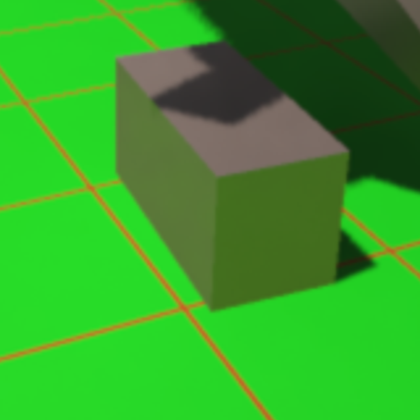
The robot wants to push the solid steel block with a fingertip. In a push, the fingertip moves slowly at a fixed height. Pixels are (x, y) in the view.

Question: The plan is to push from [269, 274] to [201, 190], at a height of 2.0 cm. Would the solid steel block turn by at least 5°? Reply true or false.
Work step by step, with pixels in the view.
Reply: In the view, it goes mostly up.
The center of mass is at [218, 163]. Projected to the push's height, it's at [219, 129].
The push's line passes left of the center of mass.
Pushing up, left of the center of mass, turns it clockwise.
Answer: true
